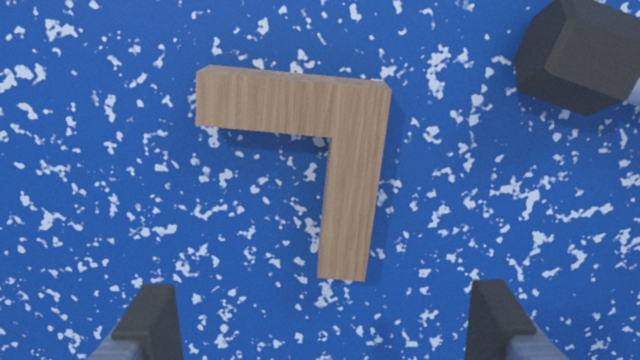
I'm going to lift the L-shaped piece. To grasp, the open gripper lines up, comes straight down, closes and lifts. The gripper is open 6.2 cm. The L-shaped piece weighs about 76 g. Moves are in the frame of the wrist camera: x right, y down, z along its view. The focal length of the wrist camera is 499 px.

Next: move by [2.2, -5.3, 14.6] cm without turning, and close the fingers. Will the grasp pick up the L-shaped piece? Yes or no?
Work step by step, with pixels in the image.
Open fingertips: [304, 141] and [426, 140]
Their height above the table: 1.8 cm
Way in: a finger hits the L-shaped piece at [302, 124].
Answer: No
